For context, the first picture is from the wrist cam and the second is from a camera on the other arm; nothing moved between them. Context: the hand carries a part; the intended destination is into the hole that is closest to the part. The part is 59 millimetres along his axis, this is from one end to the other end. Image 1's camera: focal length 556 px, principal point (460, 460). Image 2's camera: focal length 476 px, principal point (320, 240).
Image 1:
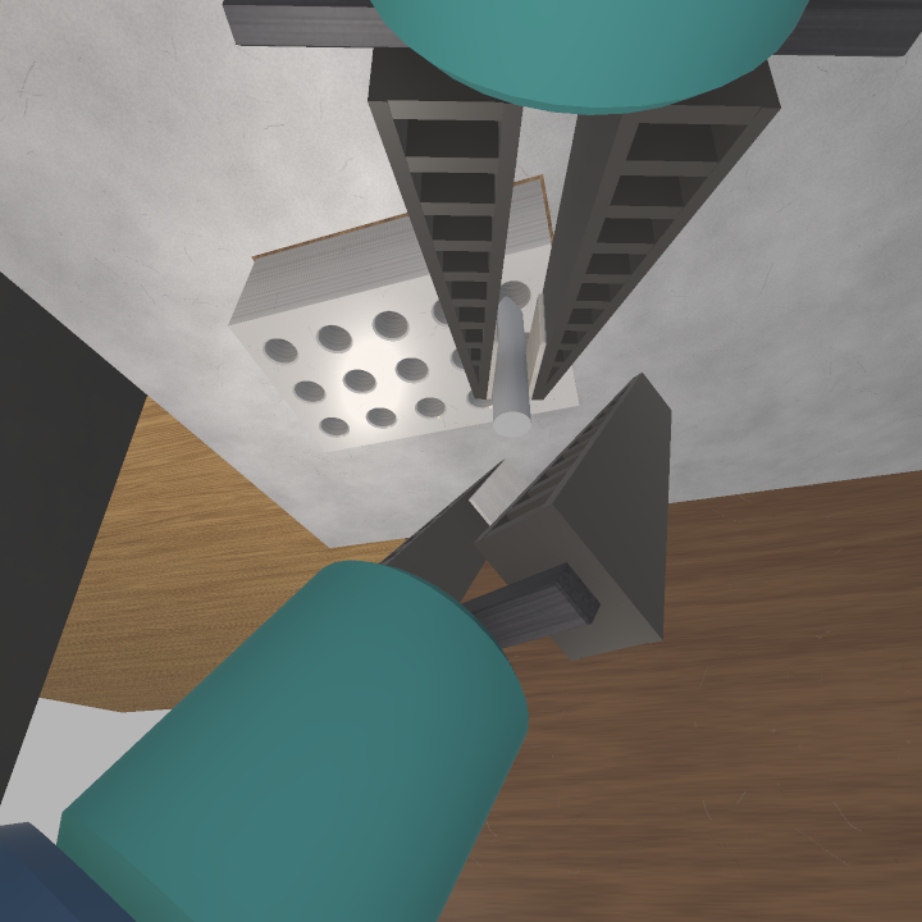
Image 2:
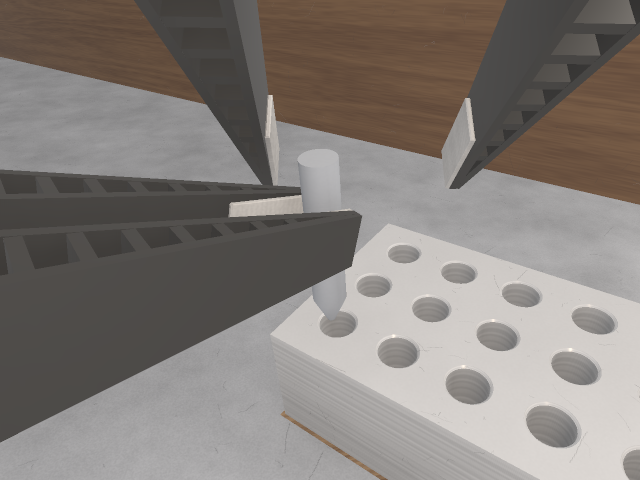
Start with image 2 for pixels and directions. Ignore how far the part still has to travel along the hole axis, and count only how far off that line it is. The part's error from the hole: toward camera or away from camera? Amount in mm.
Toward camera, 5.1 mm.
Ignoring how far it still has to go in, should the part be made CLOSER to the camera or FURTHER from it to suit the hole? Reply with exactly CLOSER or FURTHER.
FURTHER
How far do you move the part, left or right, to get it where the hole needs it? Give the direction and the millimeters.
1.9 mm right
